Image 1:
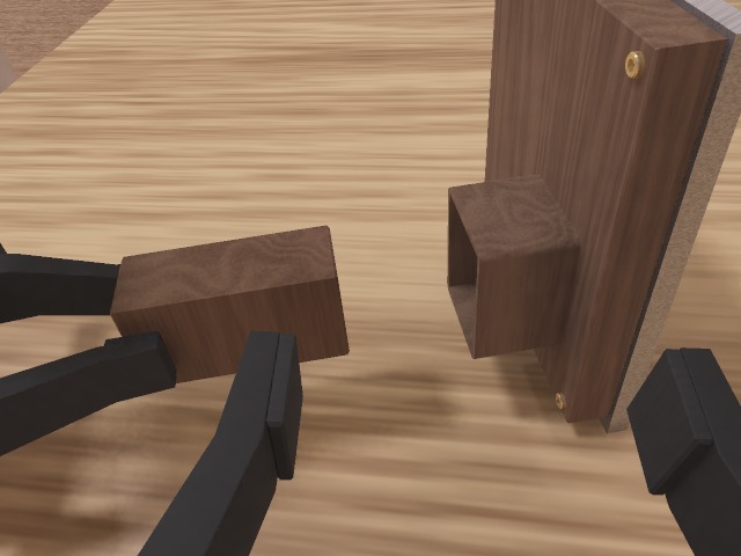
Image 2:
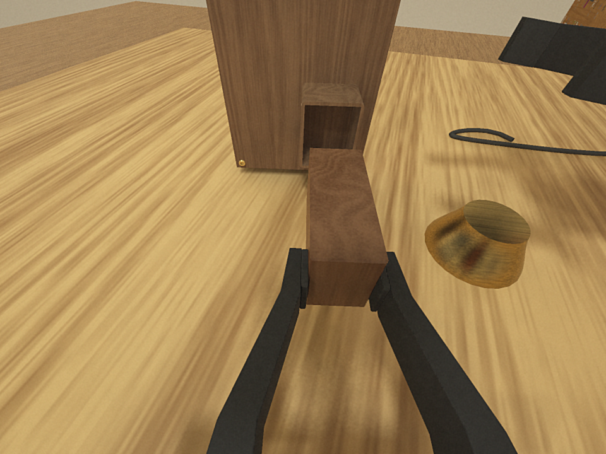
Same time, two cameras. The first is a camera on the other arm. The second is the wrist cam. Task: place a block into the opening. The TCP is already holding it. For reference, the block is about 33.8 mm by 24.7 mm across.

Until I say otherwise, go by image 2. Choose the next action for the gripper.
It's lined up and straight, so slide it straight in.
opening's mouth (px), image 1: [461, 274]
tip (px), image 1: [339, 290]
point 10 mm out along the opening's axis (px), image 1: [430, 279]
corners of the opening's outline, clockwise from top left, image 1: [449, 192], [477, 257], [472, 354], [448, 287]
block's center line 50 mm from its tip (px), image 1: [181, 316]
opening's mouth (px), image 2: [328, 139]
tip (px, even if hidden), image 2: [331, 176]
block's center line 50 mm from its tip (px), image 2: [338, 254]
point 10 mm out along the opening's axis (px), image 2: [329, 147]
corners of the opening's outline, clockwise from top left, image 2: [304, 104], [361, 106], [348, 167], [302, 165]
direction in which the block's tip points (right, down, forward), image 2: [0.03, -0.75, 0.66]
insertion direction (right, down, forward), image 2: [0.03, -0.75, 0.67]
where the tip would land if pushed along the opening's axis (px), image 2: [327, 138]
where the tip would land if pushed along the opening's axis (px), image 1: [460, 271]
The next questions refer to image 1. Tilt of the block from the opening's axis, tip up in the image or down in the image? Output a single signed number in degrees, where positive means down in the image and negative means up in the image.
0
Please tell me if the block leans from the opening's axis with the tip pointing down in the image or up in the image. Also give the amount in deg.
0 degrees
